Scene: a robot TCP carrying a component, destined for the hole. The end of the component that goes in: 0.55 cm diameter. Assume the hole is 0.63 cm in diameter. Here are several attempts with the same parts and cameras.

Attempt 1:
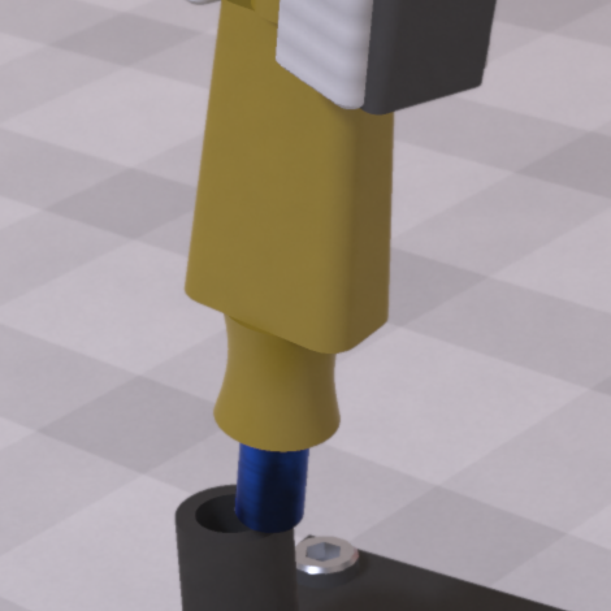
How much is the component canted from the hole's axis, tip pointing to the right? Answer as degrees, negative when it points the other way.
-7
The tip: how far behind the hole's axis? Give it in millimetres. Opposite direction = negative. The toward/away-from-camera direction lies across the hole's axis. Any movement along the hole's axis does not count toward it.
-2.6
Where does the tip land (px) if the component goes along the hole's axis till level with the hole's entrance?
x=270, y=526

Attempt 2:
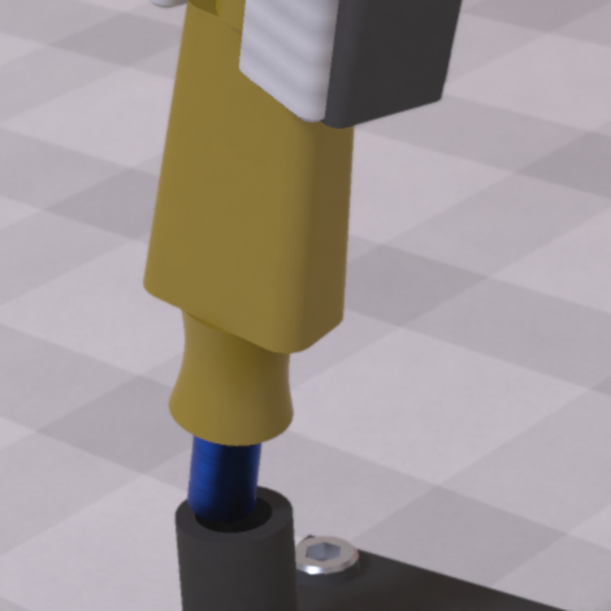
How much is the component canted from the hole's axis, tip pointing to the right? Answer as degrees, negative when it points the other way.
-8
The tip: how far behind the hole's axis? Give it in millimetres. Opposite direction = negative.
0.7
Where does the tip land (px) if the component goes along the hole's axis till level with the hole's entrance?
x=221, y=510

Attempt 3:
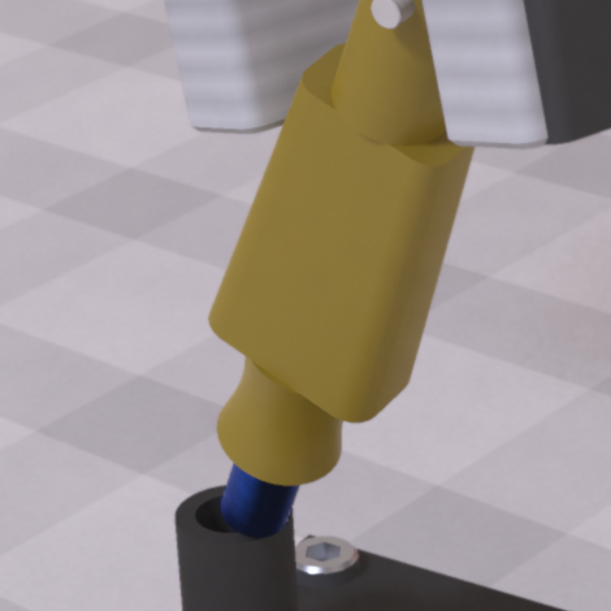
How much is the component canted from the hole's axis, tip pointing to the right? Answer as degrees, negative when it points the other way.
-14
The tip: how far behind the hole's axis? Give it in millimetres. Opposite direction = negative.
-2.3
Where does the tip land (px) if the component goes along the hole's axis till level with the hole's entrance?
x=254, y=526

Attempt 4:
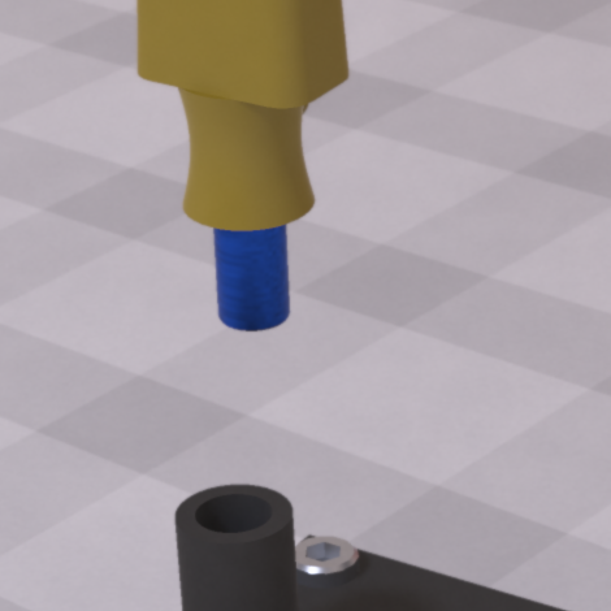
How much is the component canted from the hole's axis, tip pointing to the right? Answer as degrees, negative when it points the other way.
-1
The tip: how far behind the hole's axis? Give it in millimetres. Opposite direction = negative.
-4.3
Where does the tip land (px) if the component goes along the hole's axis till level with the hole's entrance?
x=268, y=537

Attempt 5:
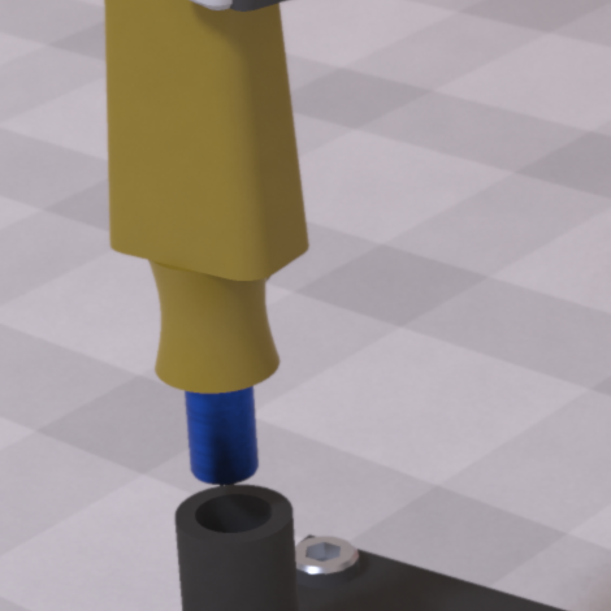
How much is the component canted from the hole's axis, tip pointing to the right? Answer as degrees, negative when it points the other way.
0
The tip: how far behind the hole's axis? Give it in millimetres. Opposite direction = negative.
1.1
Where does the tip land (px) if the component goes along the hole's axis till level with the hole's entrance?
x=227, y=507

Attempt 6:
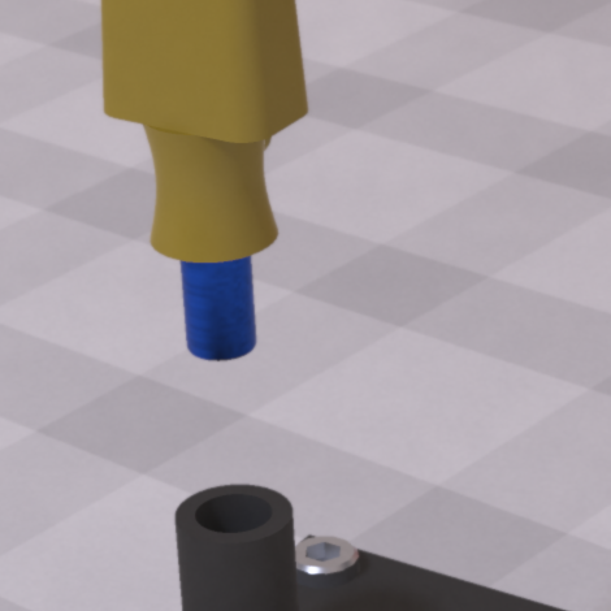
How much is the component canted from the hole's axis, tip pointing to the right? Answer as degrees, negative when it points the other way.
0
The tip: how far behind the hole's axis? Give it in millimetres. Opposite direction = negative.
0.0
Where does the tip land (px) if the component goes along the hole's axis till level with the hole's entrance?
x=233, y=513
